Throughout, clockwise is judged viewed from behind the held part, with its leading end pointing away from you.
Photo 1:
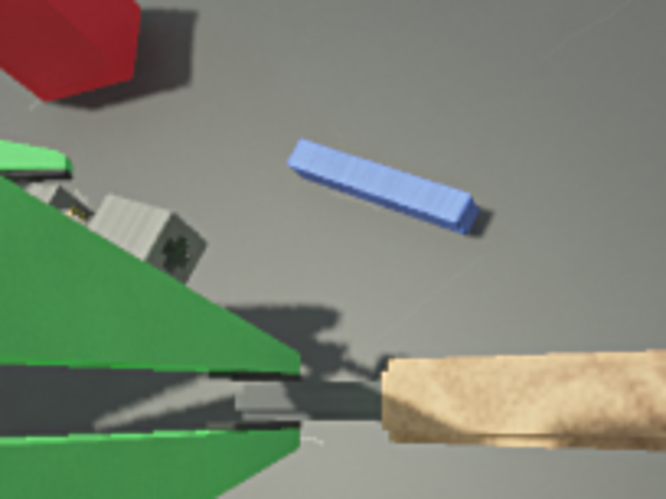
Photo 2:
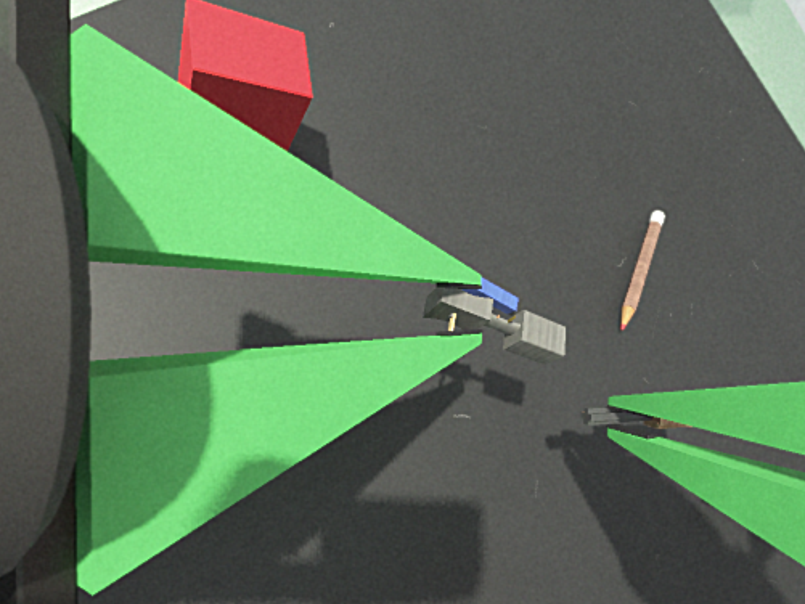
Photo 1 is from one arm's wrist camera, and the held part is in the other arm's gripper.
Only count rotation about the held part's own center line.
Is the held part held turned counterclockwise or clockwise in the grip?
Counterclockwise

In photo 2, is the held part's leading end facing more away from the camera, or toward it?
Away
